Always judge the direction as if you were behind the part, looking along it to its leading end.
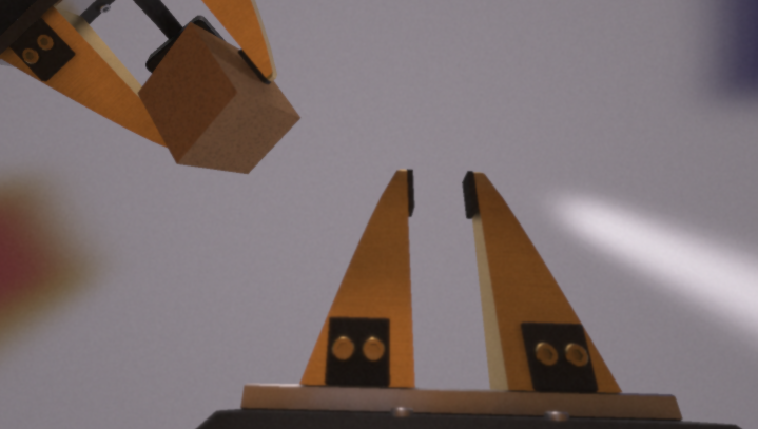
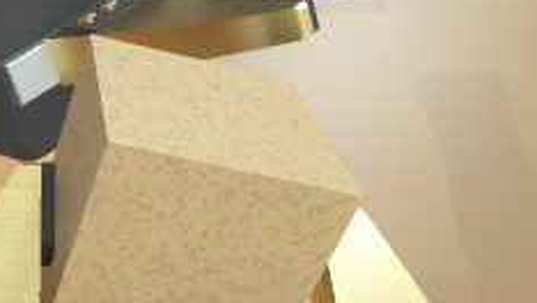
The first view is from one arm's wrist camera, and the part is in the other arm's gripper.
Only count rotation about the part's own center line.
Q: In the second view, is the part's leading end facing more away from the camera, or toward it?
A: Away

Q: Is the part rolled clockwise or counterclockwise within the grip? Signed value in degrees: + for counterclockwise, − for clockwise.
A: -11.6
